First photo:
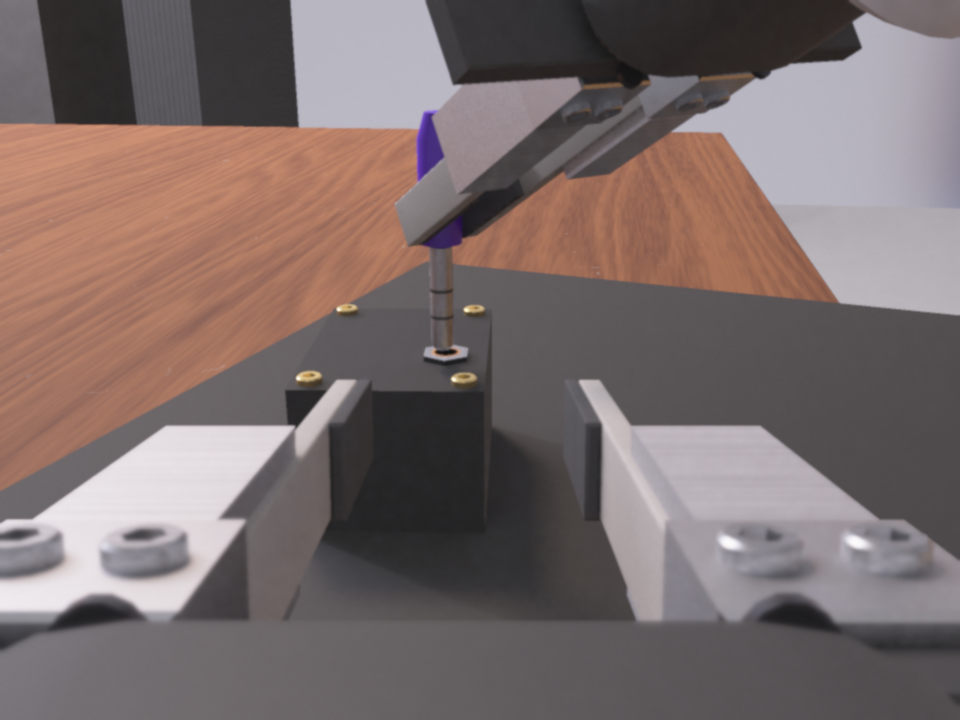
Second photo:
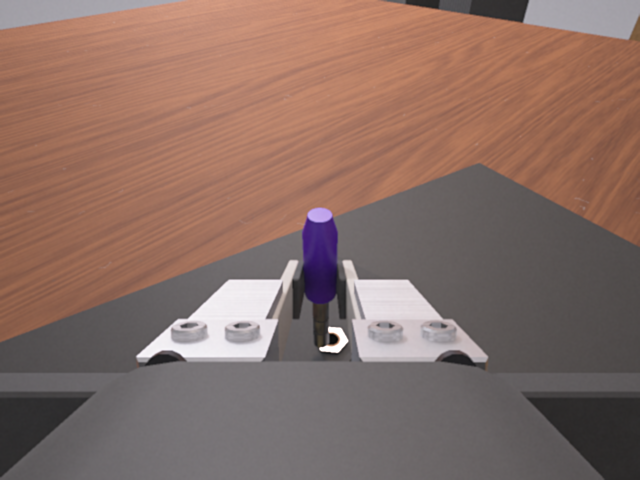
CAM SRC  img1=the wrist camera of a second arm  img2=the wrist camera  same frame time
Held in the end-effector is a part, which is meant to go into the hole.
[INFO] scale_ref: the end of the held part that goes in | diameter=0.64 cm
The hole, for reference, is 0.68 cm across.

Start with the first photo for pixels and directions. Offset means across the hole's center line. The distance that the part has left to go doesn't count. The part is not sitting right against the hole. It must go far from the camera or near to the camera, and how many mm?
Far from the camera, by 6.3 mm.
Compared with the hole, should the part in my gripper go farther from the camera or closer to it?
It should go farther from the camera.
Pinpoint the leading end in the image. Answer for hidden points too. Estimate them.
(442, 347)
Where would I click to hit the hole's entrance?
(446, 352)
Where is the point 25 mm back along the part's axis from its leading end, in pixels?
(441, 260)
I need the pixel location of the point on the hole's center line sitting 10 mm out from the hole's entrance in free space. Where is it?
(445, 318)
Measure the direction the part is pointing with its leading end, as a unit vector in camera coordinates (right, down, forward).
[0.01, 0.94, 0.34]
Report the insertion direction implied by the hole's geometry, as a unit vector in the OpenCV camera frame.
[0.01, 0.94, 0.34]
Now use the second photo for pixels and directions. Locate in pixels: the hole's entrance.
(331, 339)
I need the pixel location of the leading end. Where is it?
(321, 343)
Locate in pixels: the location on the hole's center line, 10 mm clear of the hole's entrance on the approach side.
(331, 323)
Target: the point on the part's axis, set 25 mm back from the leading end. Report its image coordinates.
(320, 301)
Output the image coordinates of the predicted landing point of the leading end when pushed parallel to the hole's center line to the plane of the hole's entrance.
(321, 348)
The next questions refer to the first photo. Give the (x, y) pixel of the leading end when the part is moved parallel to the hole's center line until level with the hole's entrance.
(442, 359)
